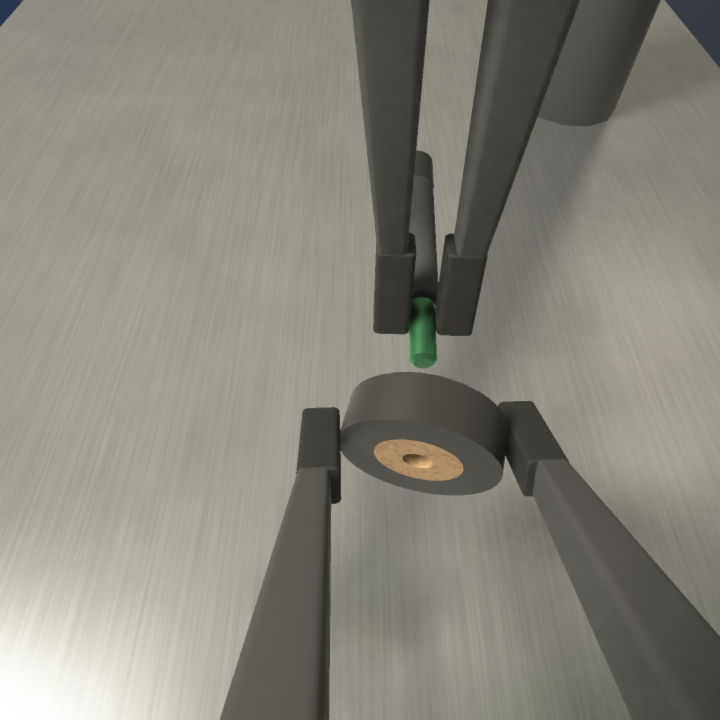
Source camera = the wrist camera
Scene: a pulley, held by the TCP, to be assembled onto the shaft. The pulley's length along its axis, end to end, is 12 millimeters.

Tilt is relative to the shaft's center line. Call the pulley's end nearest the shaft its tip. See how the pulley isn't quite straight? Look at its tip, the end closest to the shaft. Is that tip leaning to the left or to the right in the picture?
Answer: Right

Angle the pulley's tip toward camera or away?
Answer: toward

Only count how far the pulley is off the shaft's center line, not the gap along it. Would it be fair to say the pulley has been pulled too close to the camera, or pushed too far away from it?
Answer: pushed

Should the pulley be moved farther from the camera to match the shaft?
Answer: No

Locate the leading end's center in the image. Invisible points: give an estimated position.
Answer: [427, 414]

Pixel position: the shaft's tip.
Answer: [423, 363]

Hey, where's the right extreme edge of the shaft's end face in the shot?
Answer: [433, 363]

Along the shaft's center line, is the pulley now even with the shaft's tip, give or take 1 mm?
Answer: No

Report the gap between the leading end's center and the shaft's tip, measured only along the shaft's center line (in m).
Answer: 0.0125

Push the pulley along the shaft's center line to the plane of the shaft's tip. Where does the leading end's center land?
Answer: [426, 369]

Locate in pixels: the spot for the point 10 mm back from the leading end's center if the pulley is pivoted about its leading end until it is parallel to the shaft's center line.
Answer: [429, 453]

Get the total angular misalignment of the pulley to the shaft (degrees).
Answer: 13
